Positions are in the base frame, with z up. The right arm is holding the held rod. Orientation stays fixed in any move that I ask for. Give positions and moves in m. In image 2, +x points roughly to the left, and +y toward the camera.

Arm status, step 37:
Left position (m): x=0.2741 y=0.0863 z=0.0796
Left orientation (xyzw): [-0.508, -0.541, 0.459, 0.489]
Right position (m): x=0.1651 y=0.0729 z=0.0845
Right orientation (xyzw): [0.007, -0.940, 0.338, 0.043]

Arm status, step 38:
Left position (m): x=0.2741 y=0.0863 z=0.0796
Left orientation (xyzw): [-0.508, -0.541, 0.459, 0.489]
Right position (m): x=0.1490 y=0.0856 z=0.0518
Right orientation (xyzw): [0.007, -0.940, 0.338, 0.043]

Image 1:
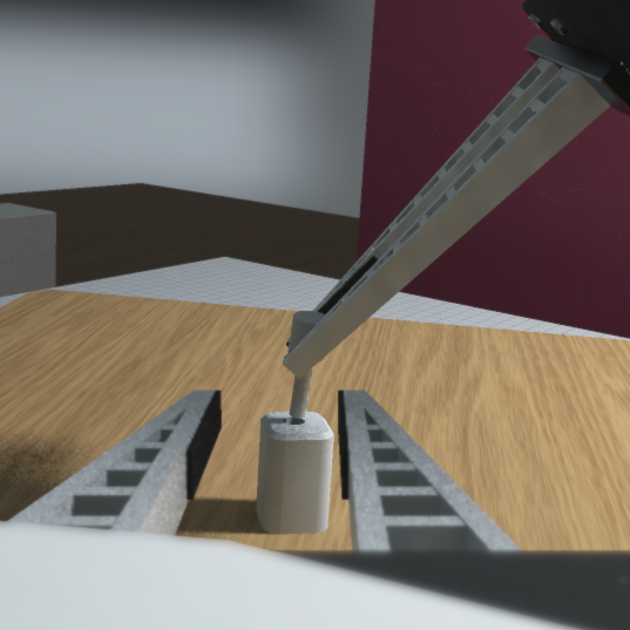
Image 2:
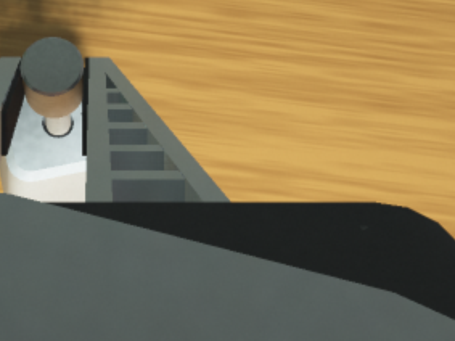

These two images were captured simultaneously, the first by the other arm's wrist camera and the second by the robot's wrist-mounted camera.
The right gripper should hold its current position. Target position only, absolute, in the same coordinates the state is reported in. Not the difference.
x=0.1490 y=0.0856 z=0.0518
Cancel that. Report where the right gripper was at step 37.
x=0.1651 y=0.0729 z=0.0845
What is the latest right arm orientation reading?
[0.007, -0.940, 0.338, 0.043]
